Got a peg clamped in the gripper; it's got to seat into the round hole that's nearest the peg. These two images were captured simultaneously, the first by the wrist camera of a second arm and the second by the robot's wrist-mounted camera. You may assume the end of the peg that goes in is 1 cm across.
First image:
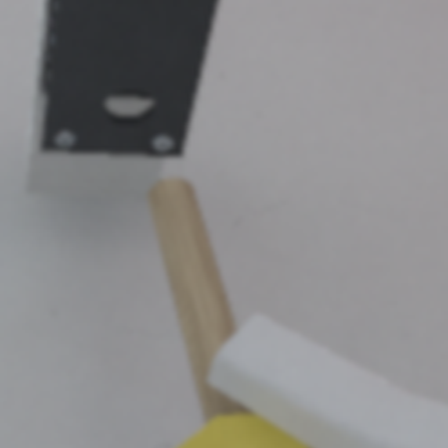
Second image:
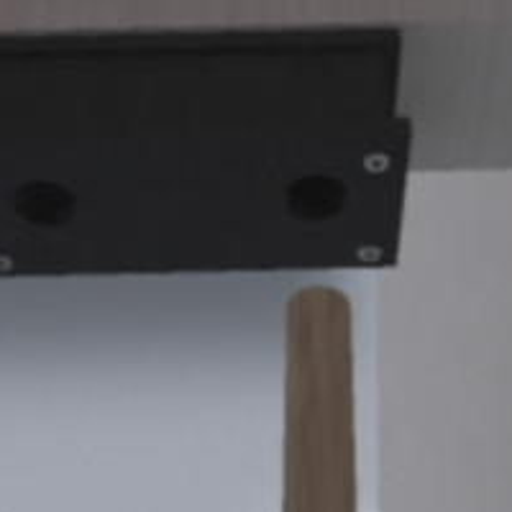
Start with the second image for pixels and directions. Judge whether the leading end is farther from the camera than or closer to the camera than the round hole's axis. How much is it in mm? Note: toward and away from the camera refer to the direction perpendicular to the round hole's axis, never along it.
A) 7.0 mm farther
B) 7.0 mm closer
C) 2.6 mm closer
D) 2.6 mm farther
B
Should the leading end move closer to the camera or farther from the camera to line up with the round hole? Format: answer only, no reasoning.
Farther
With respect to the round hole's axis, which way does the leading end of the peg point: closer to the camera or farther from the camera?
Farther
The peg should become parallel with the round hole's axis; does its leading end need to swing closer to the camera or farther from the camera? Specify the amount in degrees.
Closer, 6°
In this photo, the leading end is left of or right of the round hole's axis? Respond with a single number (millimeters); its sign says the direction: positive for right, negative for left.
-0.4
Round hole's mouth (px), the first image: [129, 107]
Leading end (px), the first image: [170, 194]
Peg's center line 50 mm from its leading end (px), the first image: [223, 381]
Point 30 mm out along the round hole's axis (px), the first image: [137, 198]
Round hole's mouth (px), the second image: [315, 197]
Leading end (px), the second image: [318, 308]
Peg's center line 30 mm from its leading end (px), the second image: [319, 470]
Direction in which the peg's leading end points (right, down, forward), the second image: [0.01, -0.79, 0.61]
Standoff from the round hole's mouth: 29.0 mm
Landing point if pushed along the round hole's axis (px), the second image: [312, 169]
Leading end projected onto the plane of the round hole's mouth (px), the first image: [160, 106]
